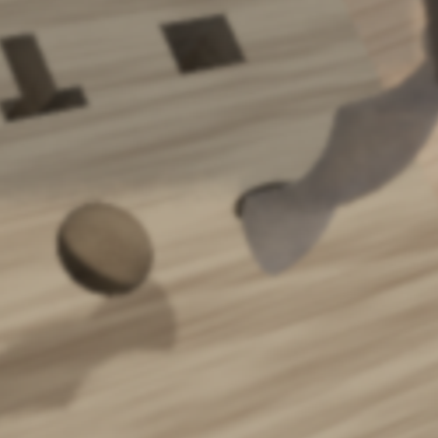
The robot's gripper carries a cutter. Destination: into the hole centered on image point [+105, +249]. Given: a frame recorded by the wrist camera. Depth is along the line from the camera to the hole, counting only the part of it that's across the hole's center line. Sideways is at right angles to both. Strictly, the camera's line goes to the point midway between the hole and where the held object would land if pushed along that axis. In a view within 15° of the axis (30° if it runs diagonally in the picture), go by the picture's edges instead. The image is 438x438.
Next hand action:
Swing the cutter's back end 3° away from the camera, pivoting on its lower end. Move the cutter 9.5 mm up in the image and 5.8 mm toward the camera. Then slide it straight in.

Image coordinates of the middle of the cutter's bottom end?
(262, 239)

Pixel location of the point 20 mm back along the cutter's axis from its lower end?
(356, 152)

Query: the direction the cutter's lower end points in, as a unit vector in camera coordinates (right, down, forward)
[-0.53, 0.43, 0.73]

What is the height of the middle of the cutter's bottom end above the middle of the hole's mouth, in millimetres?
11.9

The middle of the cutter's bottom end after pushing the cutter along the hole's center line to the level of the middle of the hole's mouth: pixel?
(209, 283)
